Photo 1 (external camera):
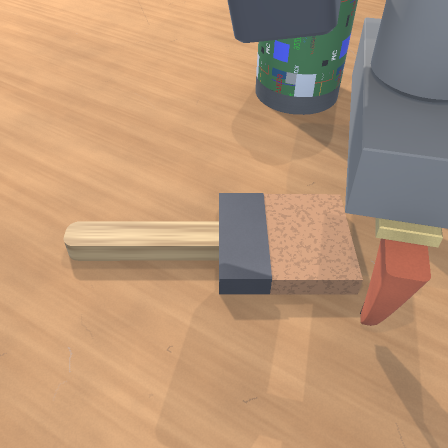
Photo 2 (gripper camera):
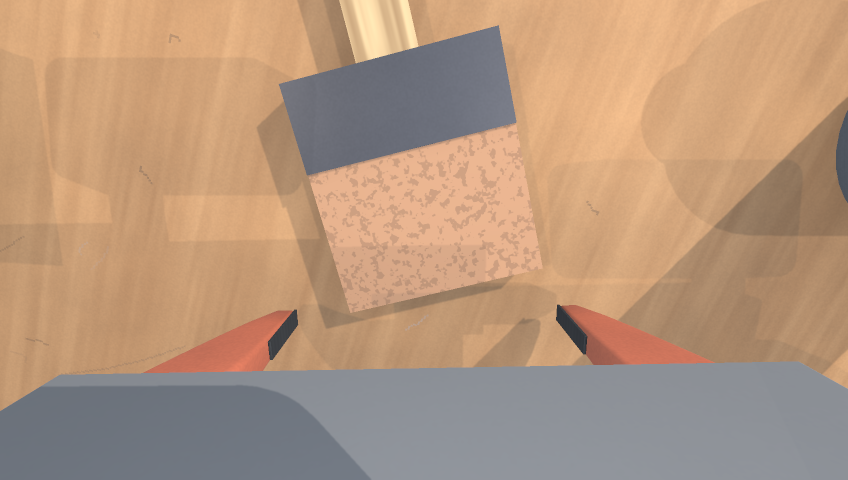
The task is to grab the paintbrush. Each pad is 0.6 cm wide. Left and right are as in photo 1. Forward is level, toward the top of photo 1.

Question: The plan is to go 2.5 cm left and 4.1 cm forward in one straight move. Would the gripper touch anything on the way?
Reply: Yes
